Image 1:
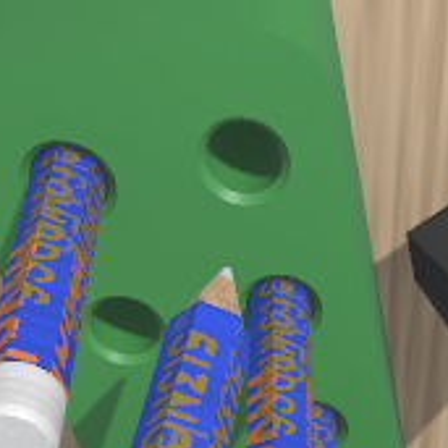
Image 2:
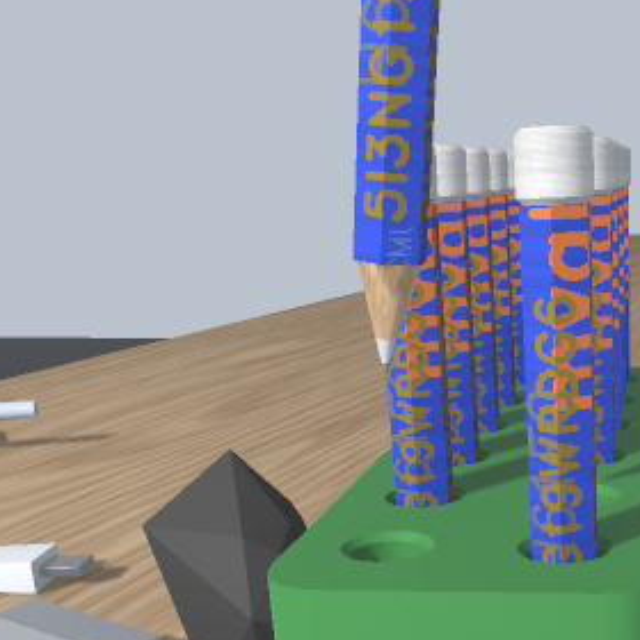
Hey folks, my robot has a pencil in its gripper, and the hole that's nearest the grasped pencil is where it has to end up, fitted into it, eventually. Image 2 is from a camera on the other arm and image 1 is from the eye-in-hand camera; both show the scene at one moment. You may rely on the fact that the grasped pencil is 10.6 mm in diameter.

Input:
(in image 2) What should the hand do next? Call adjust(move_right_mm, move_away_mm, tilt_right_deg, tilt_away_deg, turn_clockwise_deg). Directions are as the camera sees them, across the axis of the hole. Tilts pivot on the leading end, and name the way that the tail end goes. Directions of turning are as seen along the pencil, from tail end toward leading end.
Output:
adjust(-1.8, 0.2, -7, 2, 0)
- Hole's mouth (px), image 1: (243, 162)
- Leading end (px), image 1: (227, 270)
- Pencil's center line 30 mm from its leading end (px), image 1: (188, 415)
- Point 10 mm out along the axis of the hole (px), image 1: (242, 198)
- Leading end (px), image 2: (385, 363)
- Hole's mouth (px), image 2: (387, 545)
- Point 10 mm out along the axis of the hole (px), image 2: (382, 481)
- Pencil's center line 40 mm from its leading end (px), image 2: (398, 62)
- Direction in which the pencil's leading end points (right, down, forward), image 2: [-0.08, 0.95, 0.31]
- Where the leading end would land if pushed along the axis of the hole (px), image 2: (399, 545)
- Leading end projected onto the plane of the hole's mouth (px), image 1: (232, 165)
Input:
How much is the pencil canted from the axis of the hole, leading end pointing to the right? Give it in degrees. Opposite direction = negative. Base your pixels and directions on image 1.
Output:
7
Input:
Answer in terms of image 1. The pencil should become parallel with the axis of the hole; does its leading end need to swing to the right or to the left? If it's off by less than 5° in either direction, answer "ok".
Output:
Left
